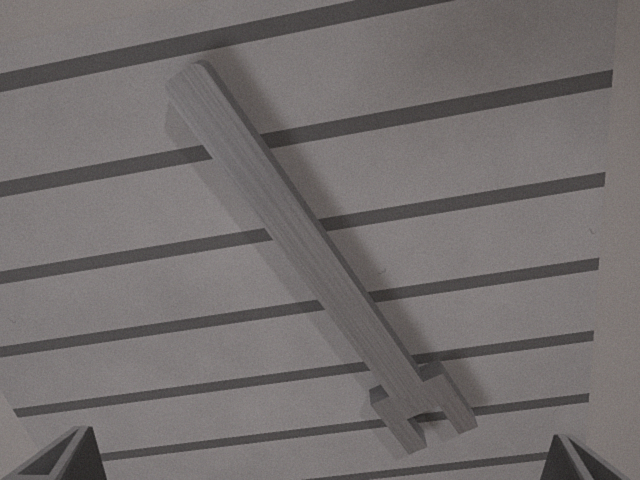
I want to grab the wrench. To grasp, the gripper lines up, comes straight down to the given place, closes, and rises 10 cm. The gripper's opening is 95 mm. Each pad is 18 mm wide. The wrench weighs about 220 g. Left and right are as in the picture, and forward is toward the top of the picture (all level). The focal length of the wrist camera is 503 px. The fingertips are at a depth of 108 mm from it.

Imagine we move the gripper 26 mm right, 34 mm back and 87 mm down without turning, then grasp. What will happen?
It's held firmly, and lifts cleanly.
